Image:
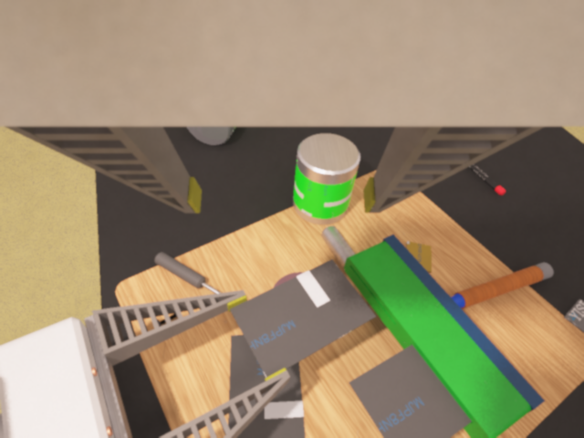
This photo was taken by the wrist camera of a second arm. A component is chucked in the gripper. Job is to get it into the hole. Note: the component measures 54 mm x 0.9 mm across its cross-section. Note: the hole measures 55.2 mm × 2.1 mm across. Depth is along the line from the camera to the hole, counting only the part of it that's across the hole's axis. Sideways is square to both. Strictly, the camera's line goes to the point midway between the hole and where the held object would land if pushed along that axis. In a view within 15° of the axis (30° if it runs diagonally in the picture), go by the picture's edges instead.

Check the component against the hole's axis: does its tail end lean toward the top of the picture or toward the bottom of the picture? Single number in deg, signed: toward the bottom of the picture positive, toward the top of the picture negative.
2

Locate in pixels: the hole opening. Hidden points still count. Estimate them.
x=371, y=293

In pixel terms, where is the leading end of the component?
x=353, y=286

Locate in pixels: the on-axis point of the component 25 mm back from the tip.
x=324, y=301

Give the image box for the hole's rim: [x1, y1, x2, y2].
[350, 265, 395, 324]

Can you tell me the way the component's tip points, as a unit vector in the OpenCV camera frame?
[0.86, -0.36, 0.37]

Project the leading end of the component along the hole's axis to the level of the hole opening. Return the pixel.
x=364, y=280
